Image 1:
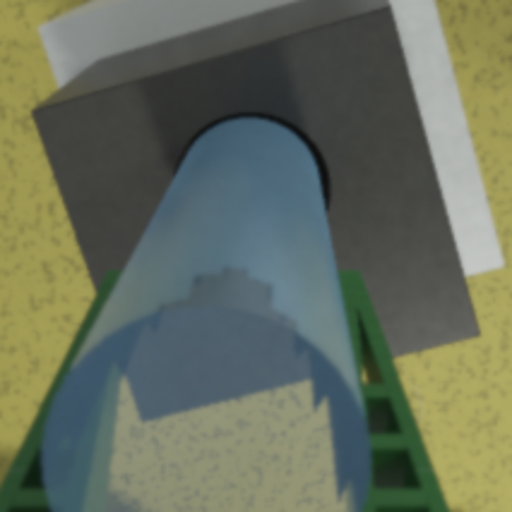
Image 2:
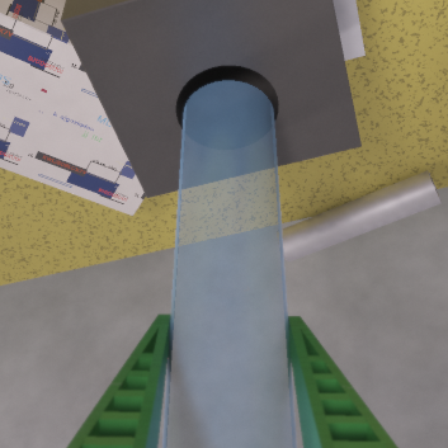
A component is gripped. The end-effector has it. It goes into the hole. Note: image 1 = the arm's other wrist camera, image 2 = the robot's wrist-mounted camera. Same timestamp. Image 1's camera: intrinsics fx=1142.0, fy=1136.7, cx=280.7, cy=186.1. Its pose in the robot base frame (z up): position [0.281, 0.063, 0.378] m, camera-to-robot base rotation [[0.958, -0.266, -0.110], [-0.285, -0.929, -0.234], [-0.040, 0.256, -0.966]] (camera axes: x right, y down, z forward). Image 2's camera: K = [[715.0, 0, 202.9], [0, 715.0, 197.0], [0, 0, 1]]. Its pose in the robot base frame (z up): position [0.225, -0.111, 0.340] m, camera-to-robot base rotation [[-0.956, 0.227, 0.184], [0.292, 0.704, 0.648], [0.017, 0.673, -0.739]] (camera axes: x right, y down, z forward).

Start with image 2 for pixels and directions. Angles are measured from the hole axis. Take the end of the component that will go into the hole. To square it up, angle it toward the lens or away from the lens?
Away from the lens
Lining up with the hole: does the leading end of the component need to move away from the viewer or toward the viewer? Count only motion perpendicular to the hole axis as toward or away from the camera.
toward
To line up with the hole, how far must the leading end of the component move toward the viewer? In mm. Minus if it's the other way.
+0.9
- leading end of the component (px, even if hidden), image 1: (249, 186)
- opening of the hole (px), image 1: (251, 189)
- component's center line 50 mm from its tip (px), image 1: (240, 245)
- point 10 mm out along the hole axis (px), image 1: (248, 203)
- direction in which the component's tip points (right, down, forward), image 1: [0.00, -0.18, 0.98]
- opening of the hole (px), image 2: (227, 109)
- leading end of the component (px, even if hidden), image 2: (228, 114)
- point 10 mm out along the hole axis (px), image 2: (228, 129)
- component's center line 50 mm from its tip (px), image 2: (228, 243)
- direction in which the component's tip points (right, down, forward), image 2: [0.02, -0.73, 0.68]
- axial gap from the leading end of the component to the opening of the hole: 1.2 mm
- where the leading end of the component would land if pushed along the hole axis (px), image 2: (228, 112)
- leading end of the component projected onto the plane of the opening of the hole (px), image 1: (249, 185)
